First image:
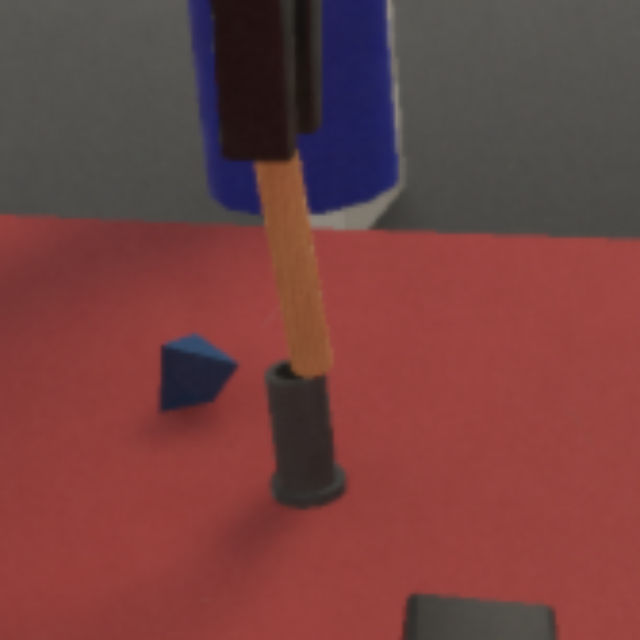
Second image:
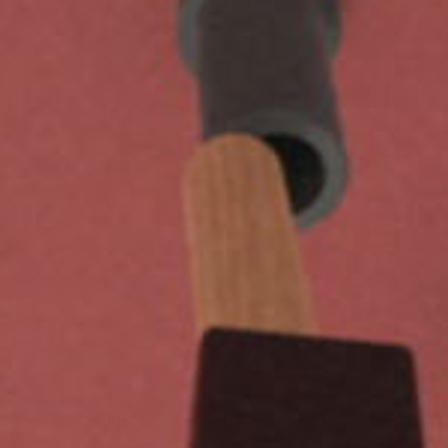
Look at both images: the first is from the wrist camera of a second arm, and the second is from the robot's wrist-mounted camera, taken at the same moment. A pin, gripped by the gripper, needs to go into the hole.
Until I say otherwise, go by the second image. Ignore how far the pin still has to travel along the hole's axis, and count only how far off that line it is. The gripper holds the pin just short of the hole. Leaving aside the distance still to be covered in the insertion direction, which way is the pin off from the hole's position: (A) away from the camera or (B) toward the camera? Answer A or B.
B
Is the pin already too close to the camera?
Yes
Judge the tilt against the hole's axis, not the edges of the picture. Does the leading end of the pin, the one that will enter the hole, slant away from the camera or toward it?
away
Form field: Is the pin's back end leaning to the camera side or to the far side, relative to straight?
The back end leans 10° to the camera side.
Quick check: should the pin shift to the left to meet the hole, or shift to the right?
It should shift to the right.
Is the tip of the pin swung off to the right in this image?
No.
